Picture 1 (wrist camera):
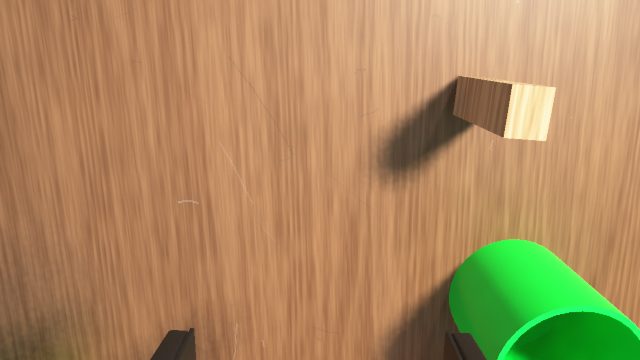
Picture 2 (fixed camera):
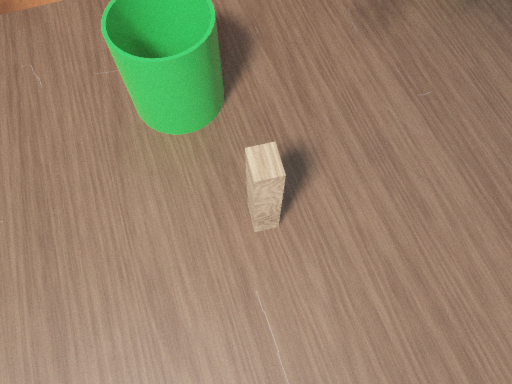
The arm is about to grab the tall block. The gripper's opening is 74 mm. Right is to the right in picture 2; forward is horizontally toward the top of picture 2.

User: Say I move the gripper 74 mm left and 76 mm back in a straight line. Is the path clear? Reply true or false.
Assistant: true
